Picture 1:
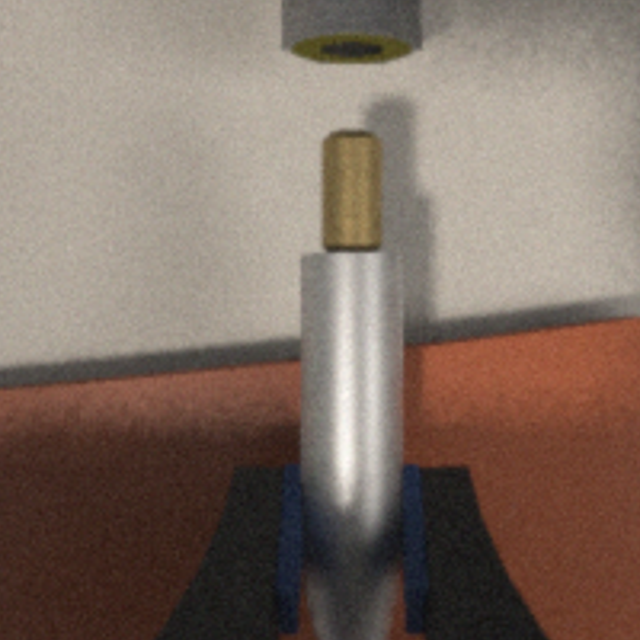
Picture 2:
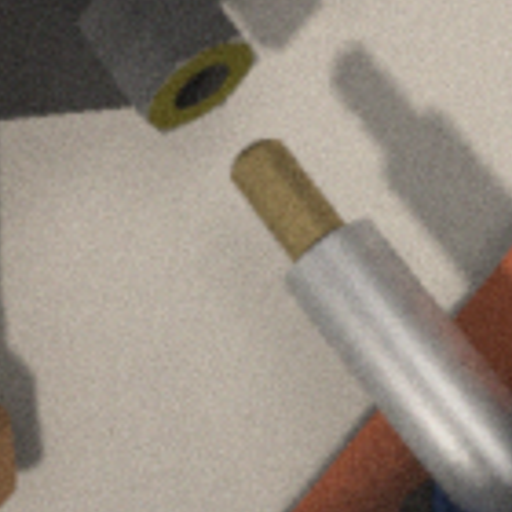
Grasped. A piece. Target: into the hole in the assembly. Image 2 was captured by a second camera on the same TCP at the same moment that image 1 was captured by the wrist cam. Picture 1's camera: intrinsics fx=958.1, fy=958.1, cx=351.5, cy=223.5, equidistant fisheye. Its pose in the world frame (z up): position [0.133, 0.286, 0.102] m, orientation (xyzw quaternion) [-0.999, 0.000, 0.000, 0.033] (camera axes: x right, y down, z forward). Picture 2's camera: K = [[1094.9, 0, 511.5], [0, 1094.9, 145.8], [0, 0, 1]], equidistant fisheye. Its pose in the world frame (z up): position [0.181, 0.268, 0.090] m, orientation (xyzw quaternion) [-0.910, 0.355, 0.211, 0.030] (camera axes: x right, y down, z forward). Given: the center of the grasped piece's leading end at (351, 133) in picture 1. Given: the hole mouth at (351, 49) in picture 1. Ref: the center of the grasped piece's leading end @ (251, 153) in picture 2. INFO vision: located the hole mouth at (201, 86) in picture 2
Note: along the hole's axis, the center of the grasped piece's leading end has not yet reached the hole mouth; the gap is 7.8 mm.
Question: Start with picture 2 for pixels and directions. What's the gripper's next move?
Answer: It's lined up and straight, so push it straight in.
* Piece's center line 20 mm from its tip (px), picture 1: (351, 355)
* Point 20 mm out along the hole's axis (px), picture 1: (351, 268)
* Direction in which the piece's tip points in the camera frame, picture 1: [0.00, -1.00, 0.07]
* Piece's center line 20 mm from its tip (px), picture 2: (394, 338)
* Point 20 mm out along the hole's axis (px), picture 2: (336, 264)
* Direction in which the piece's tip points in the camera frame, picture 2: [-0.63, -0.75, 0.21]
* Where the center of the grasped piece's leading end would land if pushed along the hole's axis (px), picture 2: (201, 86)
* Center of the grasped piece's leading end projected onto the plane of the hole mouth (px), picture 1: (351, 49)
